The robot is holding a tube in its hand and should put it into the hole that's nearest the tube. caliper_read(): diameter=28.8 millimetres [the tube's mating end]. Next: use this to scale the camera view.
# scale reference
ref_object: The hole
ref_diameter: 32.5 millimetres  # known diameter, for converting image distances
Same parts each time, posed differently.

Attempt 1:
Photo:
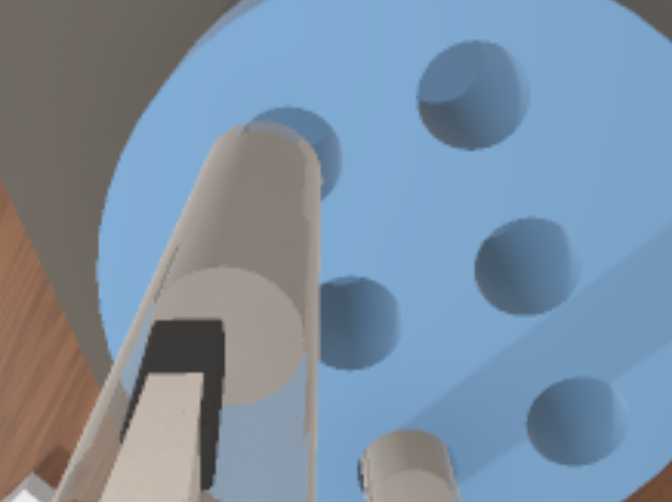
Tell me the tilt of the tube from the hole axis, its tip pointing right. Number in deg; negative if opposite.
+2
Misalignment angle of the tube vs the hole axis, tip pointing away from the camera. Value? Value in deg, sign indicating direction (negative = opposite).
-2
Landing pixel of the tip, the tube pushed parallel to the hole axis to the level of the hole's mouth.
[267, 133]
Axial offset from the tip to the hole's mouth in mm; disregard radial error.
Unclear from this far: probably 23 to 47 mm. A closer look would settle it.

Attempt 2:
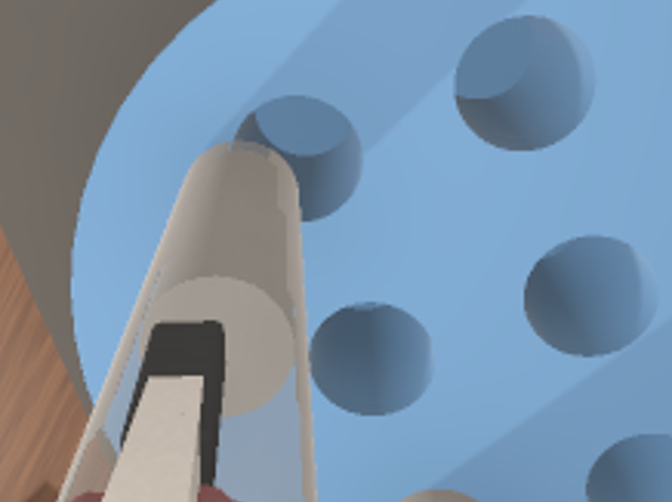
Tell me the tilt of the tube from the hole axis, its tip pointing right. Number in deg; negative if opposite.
-4
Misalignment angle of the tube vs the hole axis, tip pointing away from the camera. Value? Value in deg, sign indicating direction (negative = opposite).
+1
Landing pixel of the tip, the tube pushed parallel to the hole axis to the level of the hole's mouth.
[241, 194]
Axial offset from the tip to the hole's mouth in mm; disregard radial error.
Unclear from this far: probably 0 to 9 mm. A closer look would settle it.

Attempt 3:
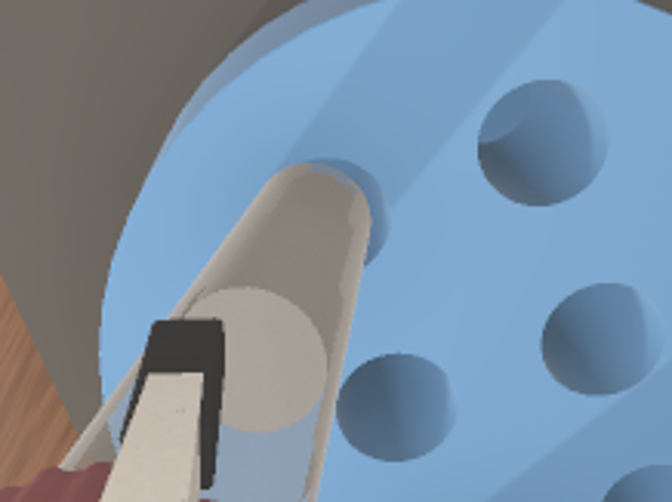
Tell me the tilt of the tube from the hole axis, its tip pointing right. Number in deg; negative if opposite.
+11
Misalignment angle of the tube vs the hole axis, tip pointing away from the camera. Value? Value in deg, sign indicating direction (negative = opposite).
+5
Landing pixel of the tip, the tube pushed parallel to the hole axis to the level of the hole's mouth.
[311, 213]
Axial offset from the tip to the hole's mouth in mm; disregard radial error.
3.4 mm
